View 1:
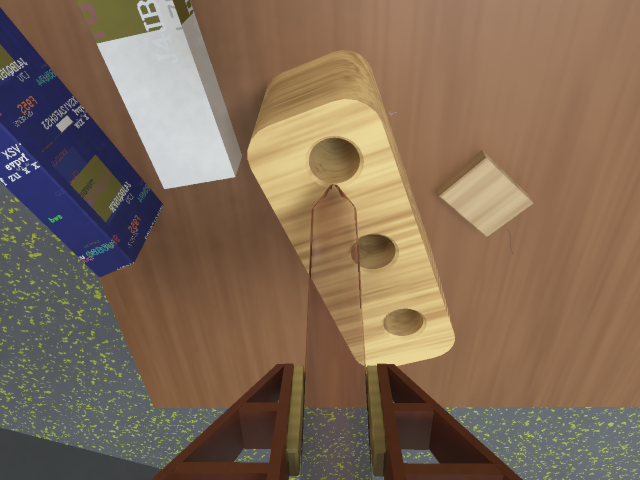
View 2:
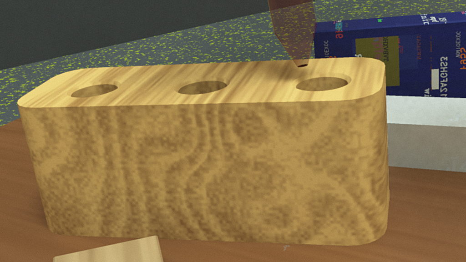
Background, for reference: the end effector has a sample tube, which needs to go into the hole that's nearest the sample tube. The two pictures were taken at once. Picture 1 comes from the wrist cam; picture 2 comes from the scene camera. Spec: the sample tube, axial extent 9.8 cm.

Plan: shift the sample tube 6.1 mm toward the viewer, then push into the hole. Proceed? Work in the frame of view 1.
Not yet. Swing the sample tube's tail end 7 degrees toward the viewer, pivoting on its tip. Then make that move, and push it straight in.
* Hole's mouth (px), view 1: [334, 163]
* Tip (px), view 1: [333, 188]
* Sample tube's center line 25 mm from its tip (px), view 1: [334, 247]
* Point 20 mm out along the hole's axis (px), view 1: [334, 199]
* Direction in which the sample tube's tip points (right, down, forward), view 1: [0.02, -0.70, 0.71]
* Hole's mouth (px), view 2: [321, 81]
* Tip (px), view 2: [302, 65]
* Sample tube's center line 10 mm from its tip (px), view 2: [296, 33]
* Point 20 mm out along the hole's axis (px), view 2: [316, 15]
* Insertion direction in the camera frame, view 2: [0.12, 0.92, 0.37]
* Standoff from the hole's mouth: 4.4 mm
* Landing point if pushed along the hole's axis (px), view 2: [303, 79]
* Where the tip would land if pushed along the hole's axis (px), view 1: [333, 180]
